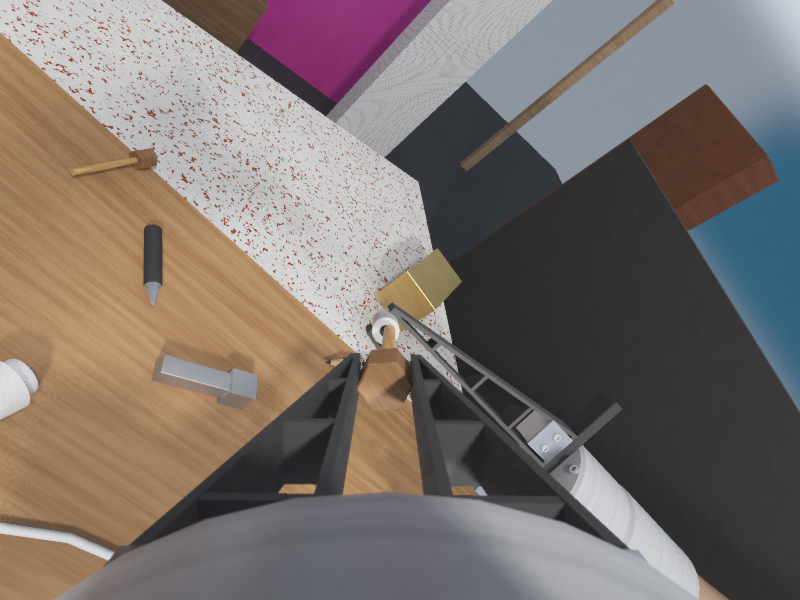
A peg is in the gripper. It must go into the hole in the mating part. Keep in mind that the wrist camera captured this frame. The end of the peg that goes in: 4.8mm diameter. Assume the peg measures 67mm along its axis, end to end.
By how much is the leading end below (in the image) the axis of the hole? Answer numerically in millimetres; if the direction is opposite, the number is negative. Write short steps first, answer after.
Leading end at [389, 330], hole at [385, 331]
Gap along the axis ≈ 4.7 mm
Pushed straight in, it lands at [389, 328]
Its miss has a component of 2.4 px toward the top of the picture
Scale that way ≈ 2.41 px/mm
Offset = 2.4 / 2.41 = 1.0 mm
=> -1.0

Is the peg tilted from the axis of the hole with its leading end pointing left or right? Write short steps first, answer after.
Leading end at [389, 330]
50 mm back along its center line: [386, 368]
If it were straight, that would be at [393, 357]
The difference has a component of 7.2 px left
At about 3.33 px/mm, that's 7.2 / 3.33 = 2.2 mm
Its rear end leans asin(2.2 / 50) = 3° that way, so its leading end points right
=> Right

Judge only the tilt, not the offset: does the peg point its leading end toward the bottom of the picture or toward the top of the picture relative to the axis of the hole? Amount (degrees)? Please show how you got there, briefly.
Leading end at [389, 330]
50 mm back along its center line: [386, 368]
If it were straight, that would be at [393, 357]
The difference has a component of 11.7 px toward the bottom of the picture
At about 3.27 px/mm, that's 11.7 / 3.27 = 3.6 mm
Its rear end leans asin(3.6 / 50) = 4° that way, so its leading end points toward the top of the picture
=> 4° up

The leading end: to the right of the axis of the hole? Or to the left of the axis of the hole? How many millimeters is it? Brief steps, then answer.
Leading end at [389, 330], hole at [385, 331]
Gap along the axis ≈ 4.7 mm
Pushed straight in, it lands at [389, 328]
Its miss has a component of 3.8 px right
Scale that way ≈ 2.44 px/mm
Offset = 3.8 / 2.44 = 1.6 mm
=> 1.6 mm right

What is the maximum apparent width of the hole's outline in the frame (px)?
12

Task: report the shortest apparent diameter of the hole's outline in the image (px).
12

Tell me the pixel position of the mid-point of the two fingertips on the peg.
[385, 370]

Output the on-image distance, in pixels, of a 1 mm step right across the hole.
2.4

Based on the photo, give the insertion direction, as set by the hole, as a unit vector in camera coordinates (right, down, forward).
[-0.04, -0.10, 0.99]

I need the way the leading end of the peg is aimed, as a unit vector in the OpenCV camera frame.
[0.00, -0.17, 0.99]
